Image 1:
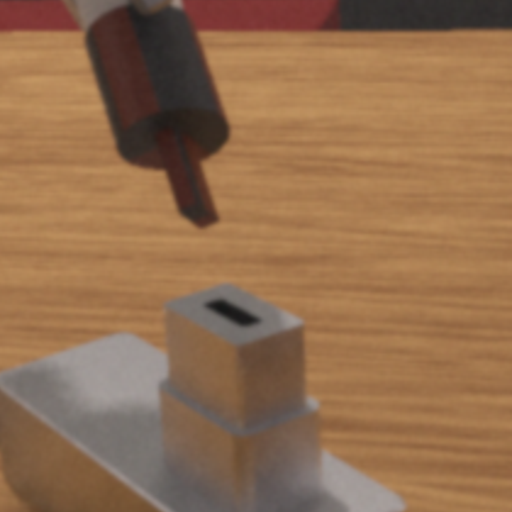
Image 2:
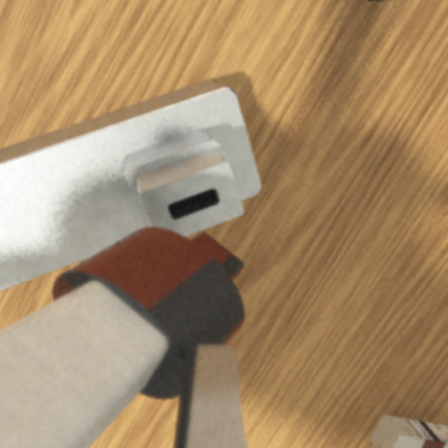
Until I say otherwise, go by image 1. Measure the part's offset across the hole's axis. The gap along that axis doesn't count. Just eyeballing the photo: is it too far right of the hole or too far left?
It's too far left.

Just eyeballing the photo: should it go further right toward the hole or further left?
It should go further right.

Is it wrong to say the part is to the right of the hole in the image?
Yes

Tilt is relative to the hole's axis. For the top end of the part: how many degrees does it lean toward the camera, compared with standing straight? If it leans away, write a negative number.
-41°

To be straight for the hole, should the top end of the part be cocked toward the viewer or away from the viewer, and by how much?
Toward the viewer, 41°

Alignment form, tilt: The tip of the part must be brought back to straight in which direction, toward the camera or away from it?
The tip must be brought back 41° away from the camera.

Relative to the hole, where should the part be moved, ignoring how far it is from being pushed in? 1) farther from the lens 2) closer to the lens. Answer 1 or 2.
1

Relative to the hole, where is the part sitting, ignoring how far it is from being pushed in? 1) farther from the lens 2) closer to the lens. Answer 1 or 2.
2

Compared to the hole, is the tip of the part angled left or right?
Right.

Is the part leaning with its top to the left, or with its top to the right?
Top to the left
